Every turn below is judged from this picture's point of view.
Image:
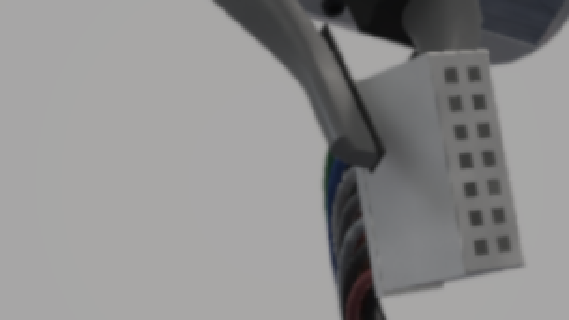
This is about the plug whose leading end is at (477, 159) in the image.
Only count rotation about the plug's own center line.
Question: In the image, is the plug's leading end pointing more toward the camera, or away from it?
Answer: toward

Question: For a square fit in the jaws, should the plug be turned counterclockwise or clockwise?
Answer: clockwise

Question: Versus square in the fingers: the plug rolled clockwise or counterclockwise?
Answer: counterclockwise
